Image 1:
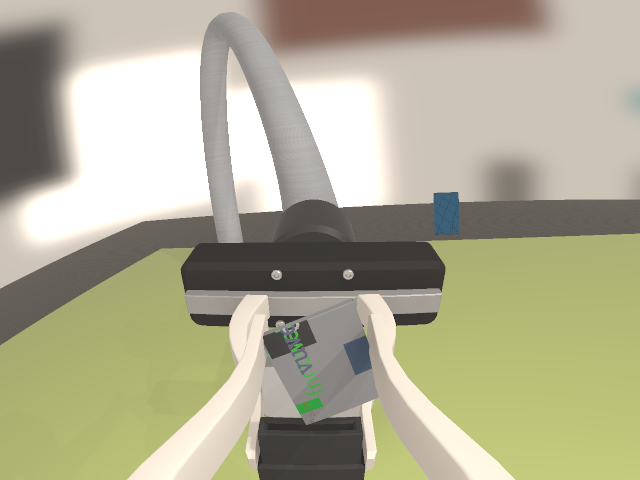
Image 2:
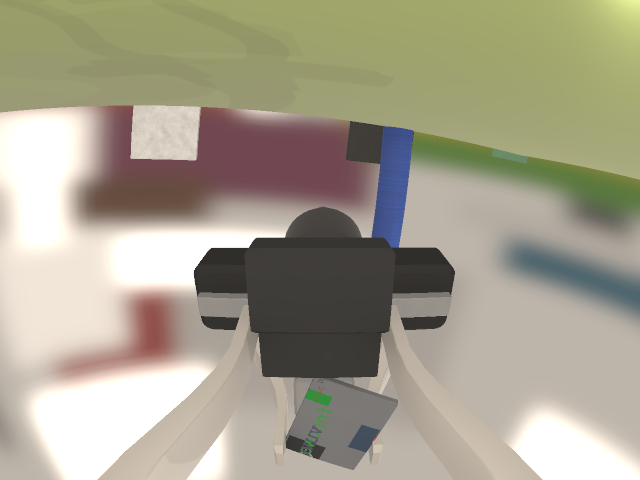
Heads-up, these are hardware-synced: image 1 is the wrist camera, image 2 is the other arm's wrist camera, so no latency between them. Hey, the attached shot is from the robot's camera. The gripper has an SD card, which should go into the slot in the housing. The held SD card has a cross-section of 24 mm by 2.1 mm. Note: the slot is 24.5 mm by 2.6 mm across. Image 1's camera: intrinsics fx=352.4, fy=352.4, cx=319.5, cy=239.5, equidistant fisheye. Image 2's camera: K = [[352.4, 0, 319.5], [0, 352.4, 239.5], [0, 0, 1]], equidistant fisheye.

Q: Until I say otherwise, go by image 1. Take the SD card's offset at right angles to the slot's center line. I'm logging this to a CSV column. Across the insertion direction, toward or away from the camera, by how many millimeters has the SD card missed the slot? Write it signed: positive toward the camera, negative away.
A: -2.4

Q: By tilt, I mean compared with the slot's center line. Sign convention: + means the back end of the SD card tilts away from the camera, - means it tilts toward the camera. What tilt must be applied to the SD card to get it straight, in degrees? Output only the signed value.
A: +2

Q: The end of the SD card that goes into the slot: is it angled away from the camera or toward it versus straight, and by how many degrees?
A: Away from the camera, 2°

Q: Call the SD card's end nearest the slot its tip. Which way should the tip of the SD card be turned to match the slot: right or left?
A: Left

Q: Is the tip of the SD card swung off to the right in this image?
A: Yes.

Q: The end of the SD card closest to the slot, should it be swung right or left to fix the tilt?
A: It should be swung left.

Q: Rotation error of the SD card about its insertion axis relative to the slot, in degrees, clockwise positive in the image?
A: -9

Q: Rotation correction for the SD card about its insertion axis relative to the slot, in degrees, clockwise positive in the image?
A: +9

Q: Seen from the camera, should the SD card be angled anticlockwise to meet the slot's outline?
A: No

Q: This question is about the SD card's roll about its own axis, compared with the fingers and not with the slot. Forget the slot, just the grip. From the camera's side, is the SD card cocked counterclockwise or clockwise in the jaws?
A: counterclockwise

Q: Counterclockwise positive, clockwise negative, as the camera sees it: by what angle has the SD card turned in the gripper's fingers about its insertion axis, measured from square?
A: 9°

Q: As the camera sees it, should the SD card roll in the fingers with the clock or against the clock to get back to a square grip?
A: with the clock

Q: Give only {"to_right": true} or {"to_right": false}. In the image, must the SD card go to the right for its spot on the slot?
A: {"to_right": false}

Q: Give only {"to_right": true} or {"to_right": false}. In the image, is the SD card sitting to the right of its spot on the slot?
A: {"to_right": true}

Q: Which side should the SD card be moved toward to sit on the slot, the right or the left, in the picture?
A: left
